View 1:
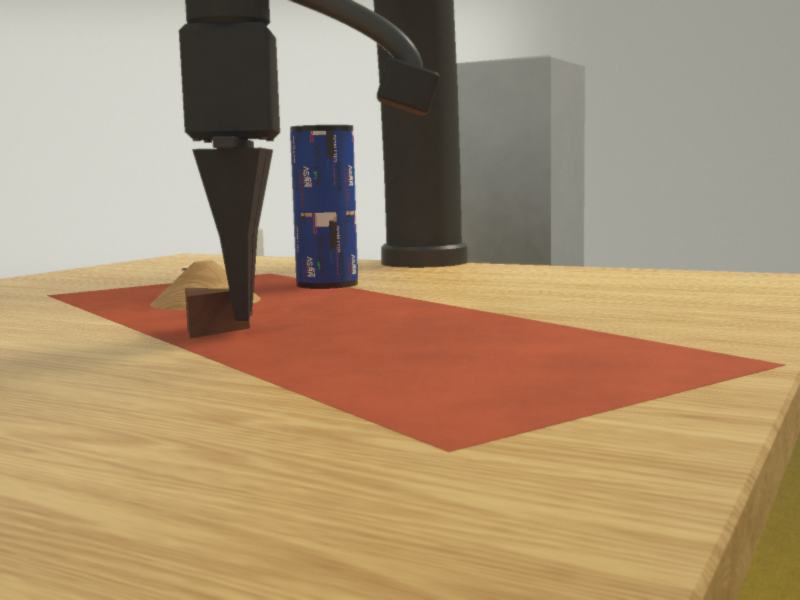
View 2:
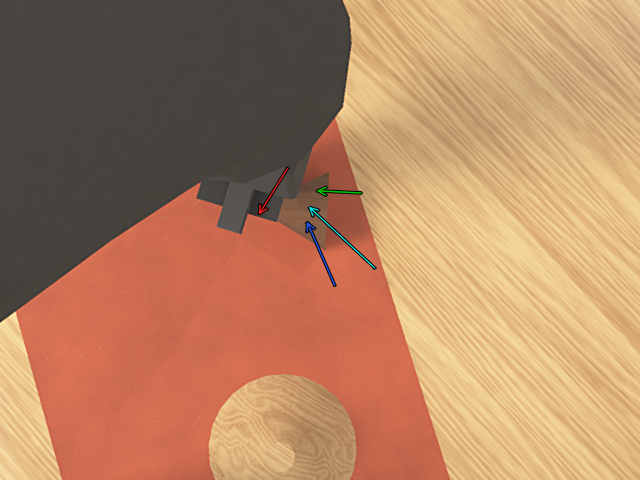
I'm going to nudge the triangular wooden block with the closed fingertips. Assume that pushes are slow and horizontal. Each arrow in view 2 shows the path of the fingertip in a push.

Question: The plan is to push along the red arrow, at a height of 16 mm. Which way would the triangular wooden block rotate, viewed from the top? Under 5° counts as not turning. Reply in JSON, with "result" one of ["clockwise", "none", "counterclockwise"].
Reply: {"result": "counterclockwise"}
